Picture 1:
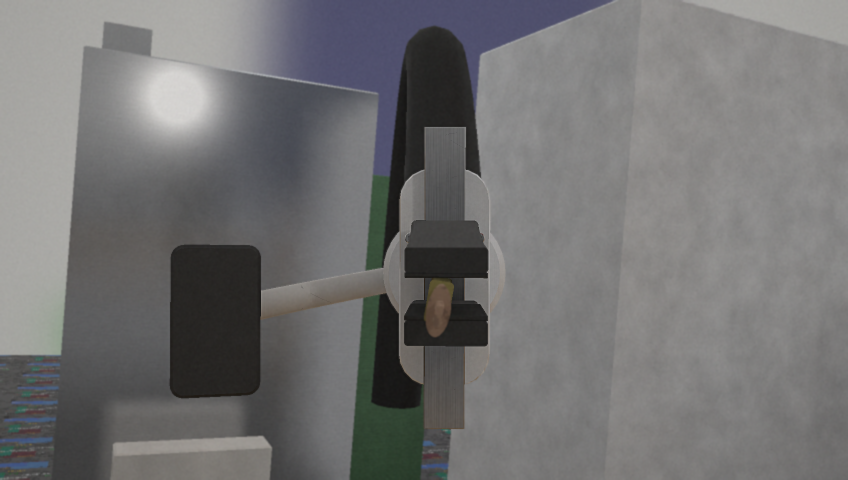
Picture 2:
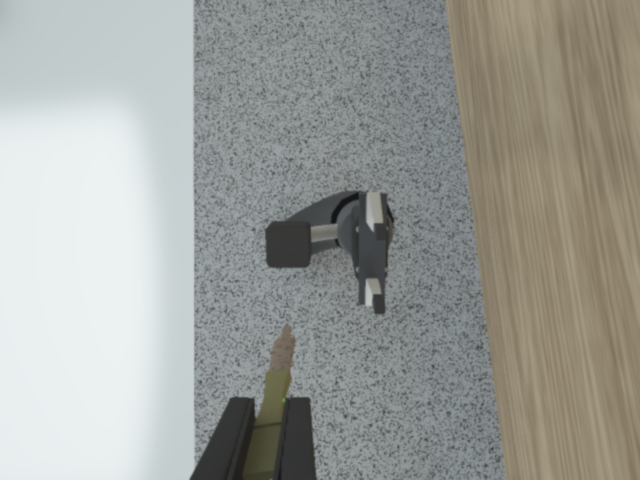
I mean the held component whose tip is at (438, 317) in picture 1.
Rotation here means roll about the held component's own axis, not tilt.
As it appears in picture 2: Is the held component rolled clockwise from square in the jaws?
No

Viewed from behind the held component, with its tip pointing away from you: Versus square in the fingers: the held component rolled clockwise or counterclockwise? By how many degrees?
Counterclockwise, 10°

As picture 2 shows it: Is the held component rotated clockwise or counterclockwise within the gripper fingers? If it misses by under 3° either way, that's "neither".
Counterclockwise
